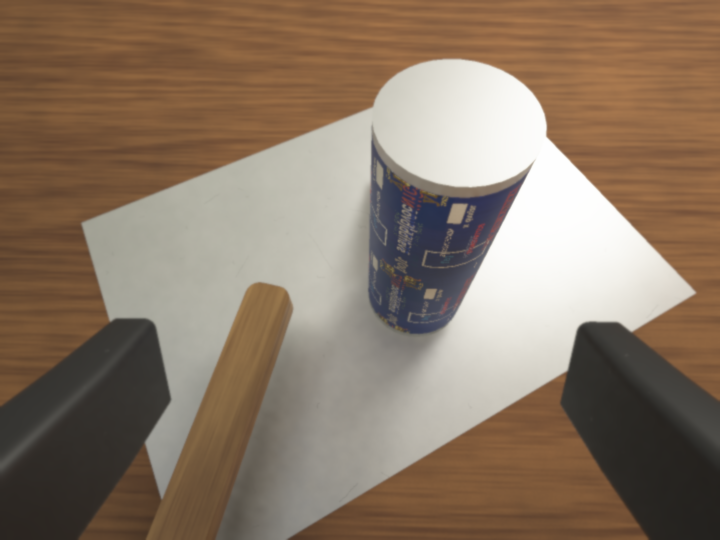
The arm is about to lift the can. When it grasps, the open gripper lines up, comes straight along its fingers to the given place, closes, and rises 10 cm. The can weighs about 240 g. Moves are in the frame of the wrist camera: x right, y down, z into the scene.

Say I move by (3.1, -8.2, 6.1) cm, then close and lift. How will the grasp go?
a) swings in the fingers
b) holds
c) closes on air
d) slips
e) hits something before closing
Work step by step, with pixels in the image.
Open fingertips: (328, 98) and (574, 98)
Their height above the table: 12.1 cm
Way in: clear.
The fingers overlap it by 3.4 cm from their tips.
Width at the pads: 5.1 cm
Once gripped, the pads press on it about 5° from head-on.
Weight: about 240 g
Center of mass: (429, 232)
The pads can hold that.
Answer: b

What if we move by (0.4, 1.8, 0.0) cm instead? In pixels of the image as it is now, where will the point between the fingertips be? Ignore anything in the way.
(382, 450)

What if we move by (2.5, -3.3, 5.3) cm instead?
(436, 235)

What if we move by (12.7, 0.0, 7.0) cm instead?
(698, 324)

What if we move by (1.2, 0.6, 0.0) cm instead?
(418, 395)

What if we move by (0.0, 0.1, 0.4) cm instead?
(364, 366)

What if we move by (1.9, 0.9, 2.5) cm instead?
(434, 377)

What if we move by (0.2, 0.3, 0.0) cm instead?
(376, 379)
